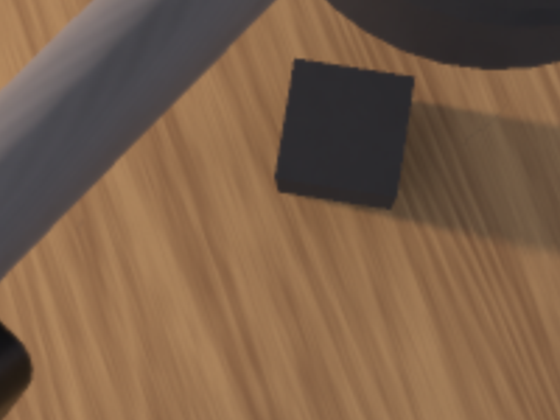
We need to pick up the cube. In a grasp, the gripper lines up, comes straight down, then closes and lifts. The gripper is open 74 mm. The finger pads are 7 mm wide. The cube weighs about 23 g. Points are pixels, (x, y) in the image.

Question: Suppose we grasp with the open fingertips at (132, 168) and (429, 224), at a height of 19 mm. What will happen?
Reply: It slips out as the fingers close.
